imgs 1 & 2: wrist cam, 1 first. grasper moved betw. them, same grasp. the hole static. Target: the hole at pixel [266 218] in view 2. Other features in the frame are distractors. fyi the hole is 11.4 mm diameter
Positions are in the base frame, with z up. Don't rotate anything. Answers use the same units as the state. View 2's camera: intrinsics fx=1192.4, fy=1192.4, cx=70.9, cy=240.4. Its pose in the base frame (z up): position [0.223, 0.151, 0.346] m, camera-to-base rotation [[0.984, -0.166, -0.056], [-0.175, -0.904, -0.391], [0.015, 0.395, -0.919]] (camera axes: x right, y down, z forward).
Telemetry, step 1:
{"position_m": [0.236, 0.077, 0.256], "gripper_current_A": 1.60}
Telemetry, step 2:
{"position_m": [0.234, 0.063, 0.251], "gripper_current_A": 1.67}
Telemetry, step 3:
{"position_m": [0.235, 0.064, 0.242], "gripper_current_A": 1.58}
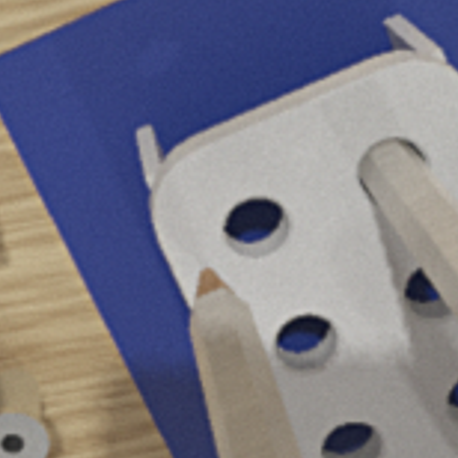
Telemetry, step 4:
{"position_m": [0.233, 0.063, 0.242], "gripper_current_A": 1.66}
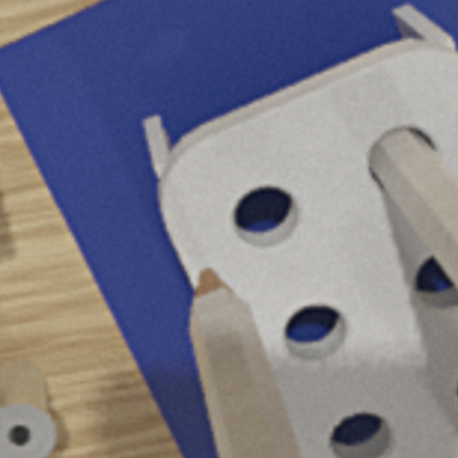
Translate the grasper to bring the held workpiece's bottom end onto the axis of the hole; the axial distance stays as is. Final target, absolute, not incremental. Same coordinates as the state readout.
[0.245, 0.069, 0.242]
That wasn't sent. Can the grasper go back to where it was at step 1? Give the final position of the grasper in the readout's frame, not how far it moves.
[0.236, 0.077, 0.256]
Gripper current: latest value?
1.66 A
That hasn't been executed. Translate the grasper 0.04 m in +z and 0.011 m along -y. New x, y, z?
[0.233, 0.052, 0.282]
